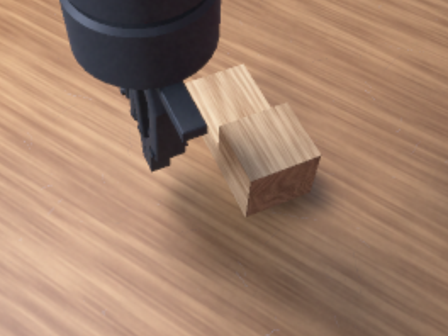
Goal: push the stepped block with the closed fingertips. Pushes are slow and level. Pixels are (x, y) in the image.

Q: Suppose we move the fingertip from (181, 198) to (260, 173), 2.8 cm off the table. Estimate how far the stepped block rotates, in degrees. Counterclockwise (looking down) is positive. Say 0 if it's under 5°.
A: 15
